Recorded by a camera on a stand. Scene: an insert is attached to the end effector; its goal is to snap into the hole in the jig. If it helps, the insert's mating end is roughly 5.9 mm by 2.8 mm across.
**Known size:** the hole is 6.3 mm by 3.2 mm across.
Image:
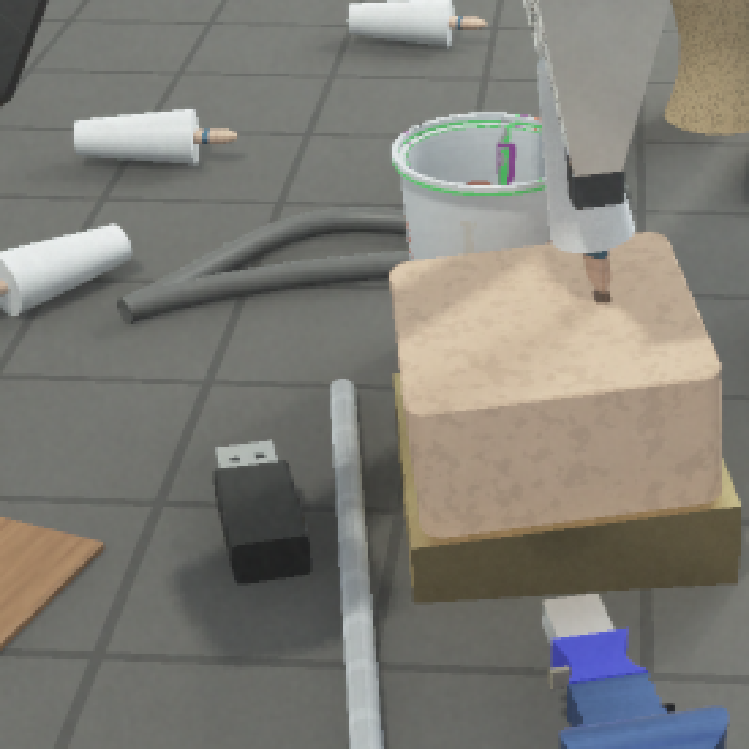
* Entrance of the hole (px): (601, 296)
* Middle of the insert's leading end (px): (601, 290)
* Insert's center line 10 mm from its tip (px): (593, 243)
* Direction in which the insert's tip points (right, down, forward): [0.18, 0.79, 0.59]
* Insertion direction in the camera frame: [0.09, 0.80, 0.59]
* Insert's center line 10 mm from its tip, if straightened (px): (598, 242)
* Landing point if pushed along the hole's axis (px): (601, 296)

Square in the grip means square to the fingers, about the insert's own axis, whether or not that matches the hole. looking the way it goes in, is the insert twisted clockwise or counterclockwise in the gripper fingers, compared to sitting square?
counterclockwise

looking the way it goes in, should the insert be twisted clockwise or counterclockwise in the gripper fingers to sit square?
clockwise

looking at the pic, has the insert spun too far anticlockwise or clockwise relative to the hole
anticlockwise

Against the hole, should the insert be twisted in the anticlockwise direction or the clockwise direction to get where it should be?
clockwise
